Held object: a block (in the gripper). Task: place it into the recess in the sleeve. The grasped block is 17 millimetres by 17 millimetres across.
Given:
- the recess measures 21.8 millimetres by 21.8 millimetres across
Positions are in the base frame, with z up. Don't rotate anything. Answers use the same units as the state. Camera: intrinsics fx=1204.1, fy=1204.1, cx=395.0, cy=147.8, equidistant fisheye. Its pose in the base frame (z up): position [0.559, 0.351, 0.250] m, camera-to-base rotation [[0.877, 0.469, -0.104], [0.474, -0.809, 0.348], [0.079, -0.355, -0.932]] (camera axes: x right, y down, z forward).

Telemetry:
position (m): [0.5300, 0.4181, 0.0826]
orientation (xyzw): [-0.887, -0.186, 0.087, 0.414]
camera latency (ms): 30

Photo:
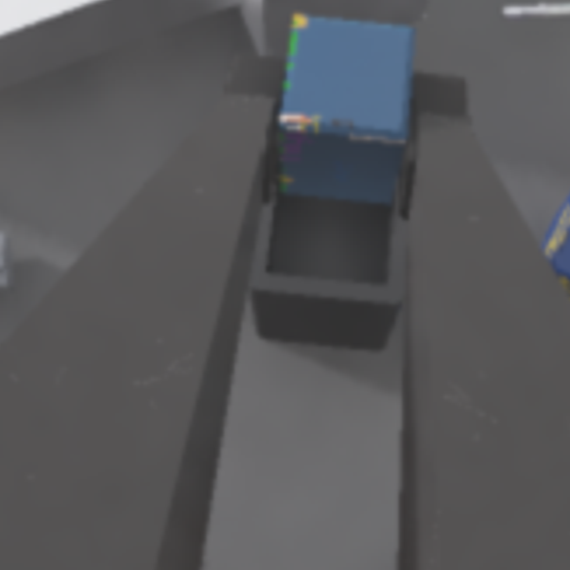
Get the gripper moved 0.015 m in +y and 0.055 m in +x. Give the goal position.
[0.5850, 0.4331, 0.0826]

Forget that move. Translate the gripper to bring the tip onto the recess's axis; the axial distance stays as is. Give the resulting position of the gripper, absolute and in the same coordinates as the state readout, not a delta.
[0.5310, 0.4154, 0.0826]

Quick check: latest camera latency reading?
30 ms
